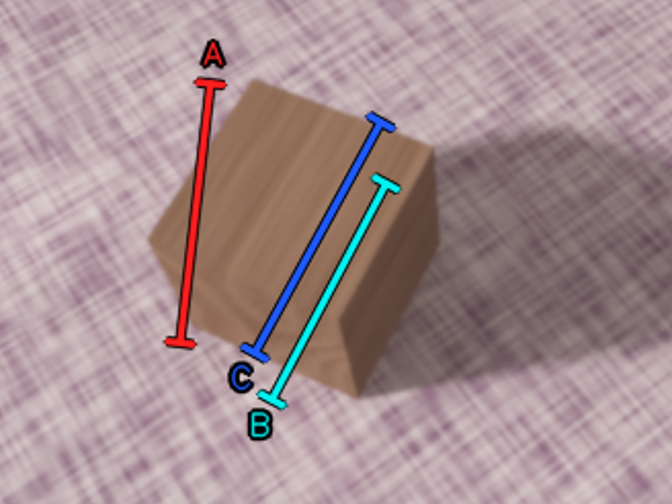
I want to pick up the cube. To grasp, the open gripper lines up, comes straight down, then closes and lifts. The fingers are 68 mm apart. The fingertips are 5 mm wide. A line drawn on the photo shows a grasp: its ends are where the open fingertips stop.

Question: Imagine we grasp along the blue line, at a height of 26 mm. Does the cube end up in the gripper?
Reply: Yes.
